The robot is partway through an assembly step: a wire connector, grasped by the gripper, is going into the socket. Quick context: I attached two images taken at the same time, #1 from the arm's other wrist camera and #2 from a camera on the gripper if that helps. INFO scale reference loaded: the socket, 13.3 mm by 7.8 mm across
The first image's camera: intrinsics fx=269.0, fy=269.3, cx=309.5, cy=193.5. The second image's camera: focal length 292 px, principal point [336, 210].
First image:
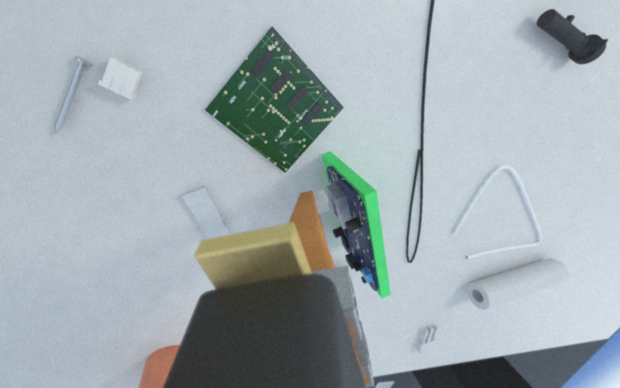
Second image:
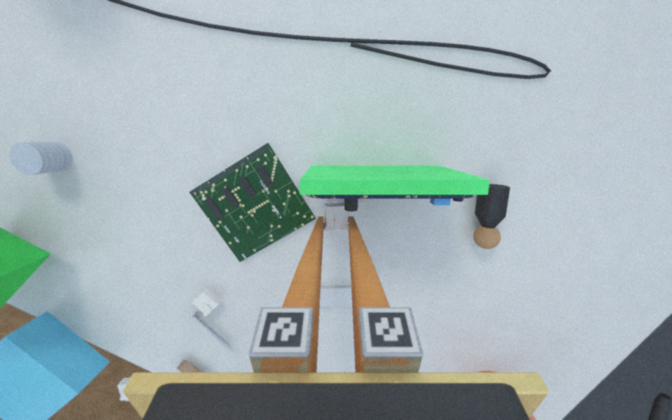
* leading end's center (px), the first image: [326, 200]
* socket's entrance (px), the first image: [334, 207]
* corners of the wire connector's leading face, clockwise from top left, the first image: [323, 189], [327, 197], [329, 210], [325, 203]
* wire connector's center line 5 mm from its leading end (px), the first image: [319, 202]
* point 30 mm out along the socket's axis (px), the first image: [291, 225]
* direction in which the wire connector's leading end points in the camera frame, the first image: [0.94, -0.32, 0.11]
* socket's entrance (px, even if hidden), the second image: [348, 199]
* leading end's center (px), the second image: [336, 204]
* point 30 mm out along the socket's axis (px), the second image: [347, 248]
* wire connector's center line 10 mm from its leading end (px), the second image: [335, 221]
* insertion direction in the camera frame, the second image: [0.00, -0.97, -0.25]
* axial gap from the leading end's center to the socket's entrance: 0.3 cm
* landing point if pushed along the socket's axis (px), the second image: [336, 198]
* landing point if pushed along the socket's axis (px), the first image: [331, 198]

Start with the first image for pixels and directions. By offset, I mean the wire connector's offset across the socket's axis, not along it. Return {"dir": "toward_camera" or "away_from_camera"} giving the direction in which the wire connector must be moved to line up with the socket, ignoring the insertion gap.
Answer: {"dir": "away_from_camera"}

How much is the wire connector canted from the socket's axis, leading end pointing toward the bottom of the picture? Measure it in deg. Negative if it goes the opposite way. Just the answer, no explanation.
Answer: 2.4

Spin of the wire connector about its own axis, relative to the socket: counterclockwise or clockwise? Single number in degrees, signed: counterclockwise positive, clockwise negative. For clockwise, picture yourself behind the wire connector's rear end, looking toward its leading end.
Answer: -13.4

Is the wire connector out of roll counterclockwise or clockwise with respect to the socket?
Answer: clockwise

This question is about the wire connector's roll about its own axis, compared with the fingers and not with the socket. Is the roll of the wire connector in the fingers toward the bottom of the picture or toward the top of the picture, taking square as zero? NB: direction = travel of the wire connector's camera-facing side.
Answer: down
